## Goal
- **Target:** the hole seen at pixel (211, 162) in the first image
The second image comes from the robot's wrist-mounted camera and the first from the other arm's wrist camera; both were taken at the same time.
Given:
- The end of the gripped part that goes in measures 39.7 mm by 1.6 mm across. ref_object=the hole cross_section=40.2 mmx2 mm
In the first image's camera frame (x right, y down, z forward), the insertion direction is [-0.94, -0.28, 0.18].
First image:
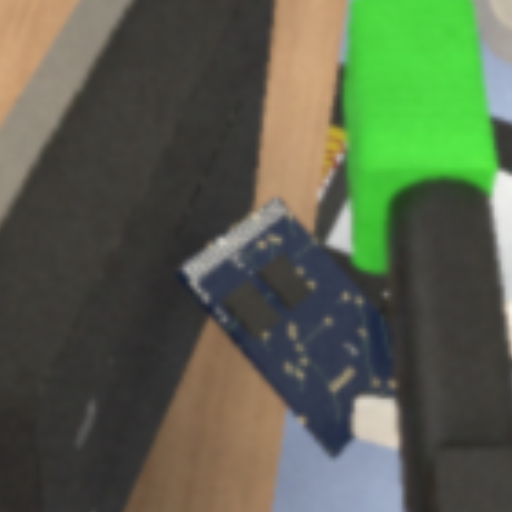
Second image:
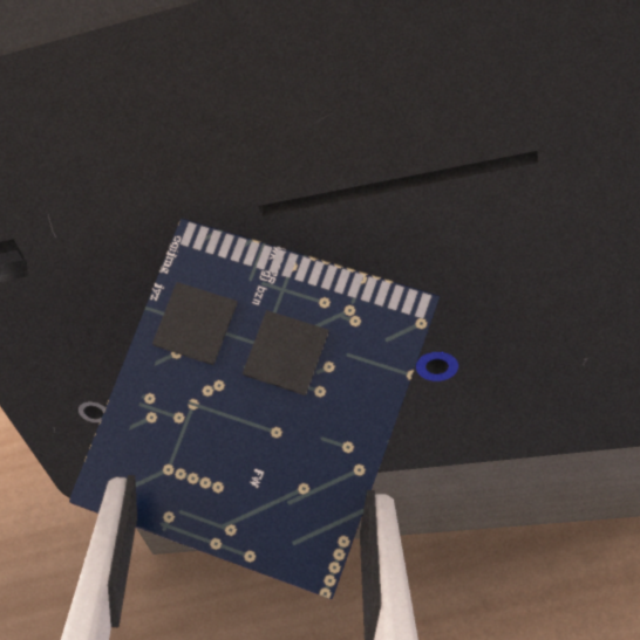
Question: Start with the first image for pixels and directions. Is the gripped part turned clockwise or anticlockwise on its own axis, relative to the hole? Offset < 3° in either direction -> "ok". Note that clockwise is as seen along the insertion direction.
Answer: clockwise
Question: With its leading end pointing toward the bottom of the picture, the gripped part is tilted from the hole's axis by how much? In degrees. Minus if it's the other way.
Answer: -32
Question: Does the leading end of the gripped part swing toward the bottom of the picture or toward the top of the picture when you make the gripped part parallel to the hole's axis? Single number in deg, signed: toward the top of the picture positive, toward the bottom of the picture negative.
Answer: -32
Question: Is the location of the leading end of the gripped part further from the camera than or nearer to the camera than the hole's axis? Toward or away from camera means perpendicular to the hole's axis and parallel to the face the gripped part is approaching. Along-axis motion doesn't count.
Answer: nearer
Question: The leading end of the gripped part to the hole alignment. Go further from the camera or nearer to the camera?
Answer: further
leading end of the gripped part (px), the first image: (227, 232)
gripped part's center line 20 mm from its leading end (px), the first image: (293, 308)
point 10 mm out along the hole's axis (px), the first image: (257, 176)
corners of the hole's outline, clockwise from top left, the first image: (243, 92), (243, 99), (176, 238), (176, 231)
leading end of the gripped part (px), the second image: (307, 257)
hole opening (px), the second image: (392, 185)
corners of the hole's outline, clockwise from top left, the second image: (257, 205), (537, 150), (538, 162), (261, 216)
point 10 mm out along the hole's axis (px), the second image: (390, 228)
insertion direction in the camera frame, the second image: [0.15, -0.77, 0.63]
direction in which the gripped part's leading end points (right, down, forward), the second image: [0.35, -0.93, 0.14]
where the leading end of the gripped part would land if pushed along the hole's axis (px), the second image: (311, 221)
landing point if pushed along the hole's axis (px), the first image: (188, 219)
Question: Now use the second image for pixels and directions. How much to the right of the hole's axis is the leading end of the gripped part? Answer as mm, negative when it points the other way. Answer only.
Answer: -11.3
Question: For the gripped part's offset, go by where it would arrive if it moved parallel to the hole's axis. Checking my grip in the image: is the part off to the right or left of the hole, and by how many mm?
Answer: Left, 11.3 mm
